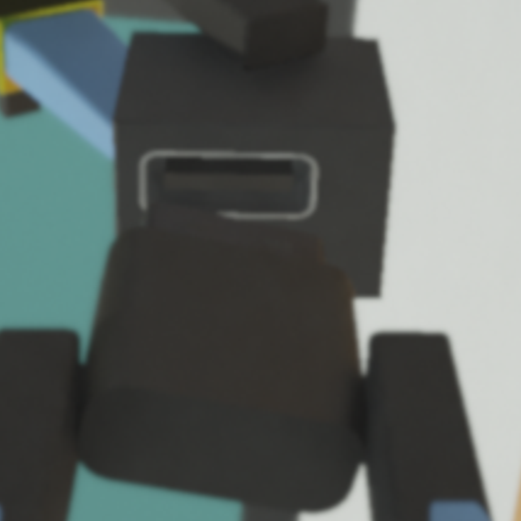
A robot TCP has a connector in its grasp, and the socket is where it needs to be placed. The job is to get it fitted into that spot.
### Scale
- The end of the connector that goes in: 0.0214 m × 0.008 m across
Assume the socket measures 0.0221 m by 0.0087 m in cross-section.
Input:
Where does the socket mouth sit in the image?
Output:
(228,185)

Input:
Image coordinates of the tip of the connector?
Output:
(229,245)

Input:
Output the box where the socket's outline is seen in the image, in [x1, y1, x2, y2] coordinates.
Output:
[144, 155, 313, 214]

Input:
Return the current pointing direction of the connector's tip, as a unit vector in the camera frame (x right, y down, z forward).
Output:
[-0.08, -0.41, 0.91]

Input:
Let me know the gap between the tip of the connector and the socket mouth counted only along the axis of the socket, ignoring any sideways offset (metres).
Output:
0.019 m

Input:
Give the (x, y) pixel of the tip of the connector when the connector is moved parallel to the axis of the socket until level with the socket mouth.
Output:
(232,164)

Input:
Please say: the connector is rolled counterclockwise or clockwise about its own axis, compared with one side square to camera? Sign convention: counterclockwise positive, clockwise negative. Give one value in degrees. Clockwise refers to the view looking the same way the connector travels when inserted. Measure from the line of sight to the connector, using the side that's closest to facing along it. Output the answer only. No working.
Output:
-12

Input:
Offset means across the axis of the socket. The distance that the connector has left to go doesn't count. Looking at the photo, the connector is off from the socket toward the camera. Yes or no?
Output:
Yes

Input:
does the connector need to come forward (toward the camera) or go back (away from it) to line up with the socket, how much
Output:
back, 3 mm

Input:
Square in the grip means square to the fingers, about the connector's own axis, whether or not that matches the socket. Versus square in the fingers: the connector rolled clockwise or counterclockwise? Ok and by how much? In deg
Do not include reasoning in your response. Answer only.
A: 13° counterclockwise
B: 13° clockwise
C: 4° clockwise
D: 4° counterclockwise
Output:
B

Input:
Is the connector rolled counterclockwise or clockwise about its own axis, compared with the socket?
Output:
Clockwise

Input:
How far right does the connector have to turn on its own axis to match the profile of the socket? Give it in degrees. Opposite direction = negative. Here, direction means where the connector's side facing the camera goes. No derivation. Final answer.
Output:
-13

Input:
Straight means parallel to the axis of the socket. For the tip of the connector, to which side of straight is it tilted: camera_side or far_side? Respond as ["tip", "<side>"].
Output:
["tip", "far_side"]
